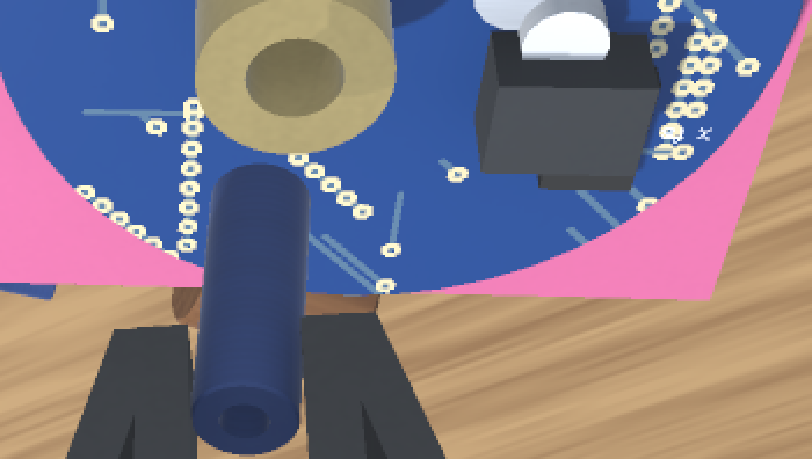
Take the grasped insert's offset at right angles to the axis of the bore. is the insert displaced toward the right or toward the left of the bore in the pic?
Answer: toward the left

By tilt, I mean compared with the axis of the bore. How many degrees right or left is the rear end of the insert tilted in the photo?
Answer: 3.6° left.
